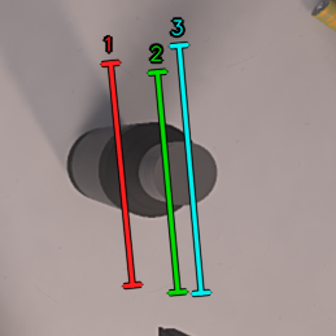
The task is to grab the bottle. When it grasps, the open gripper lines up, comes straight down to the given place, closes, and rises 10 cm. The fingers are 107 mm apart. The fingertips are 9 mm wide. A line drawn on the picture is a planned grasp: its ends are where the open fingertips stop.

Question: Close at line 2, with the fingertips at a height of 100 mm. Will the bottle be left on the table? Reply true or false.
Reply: false
